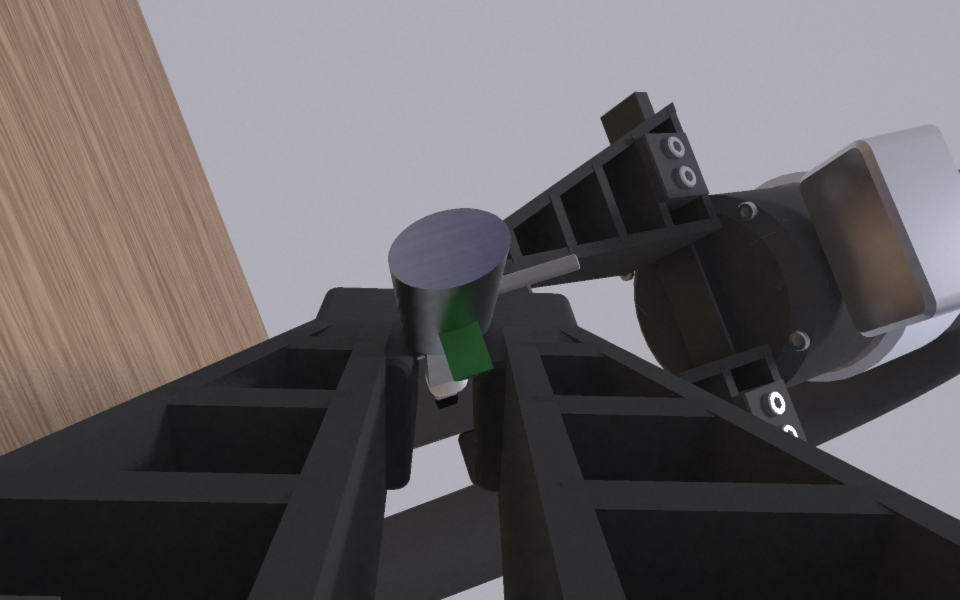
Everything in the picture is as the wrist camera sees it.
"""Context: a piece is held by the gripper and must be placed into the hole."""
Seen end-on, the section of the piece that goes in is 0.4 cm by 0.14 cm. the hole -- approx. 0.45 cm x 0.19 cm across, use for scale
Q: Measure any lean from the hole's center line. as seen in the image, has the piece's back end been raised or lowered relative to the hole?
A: it's been raised.
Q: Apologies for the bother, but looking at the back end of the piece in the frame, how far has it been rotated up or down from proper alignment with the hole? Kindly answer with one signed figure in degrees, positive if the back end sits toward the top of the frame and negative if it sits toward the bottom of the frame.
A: +4.5°
